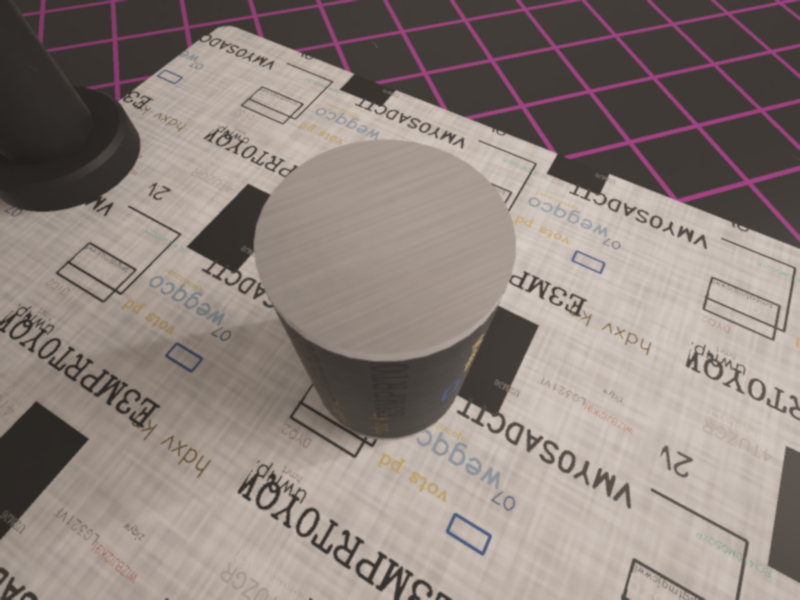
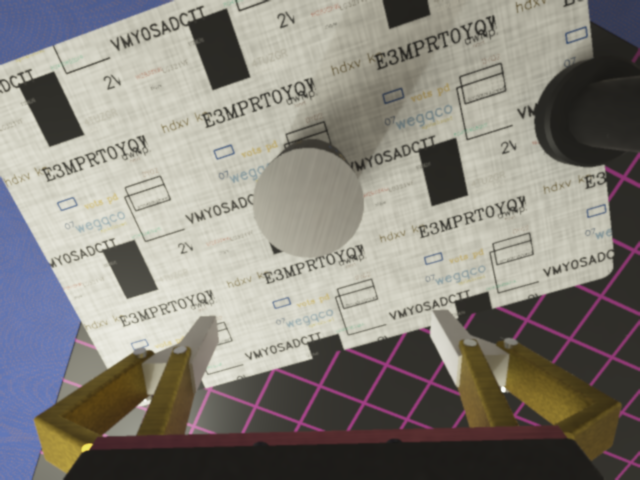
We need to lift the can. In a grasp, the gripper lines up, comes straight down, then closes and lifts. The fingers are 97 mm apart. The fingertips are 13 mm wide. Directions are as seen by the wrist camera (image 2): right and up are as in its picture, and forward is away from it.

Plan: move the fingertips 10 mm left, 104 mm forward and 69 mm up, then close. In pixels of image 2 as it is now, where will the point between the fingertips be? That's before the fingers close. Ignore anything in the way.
[308, 198]

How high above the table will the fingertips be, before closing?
88 mm

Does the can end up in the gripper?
Yes.

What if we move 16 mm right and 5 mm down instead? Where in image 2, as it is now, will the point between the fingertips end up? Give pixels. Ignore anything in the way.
[358, 336]

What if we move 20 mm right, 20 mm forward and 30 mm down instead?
[364, 377]

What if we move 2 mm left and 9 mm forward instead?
[320, 321]

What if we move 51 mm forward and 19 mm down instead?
[323, 340]

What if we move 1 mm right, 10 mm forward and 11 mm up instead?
[325, 297]

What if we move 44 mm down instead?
[324, 422]

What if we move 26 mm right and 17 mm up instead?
[381, 289]

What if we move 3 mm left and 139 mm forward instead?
[318, 288]
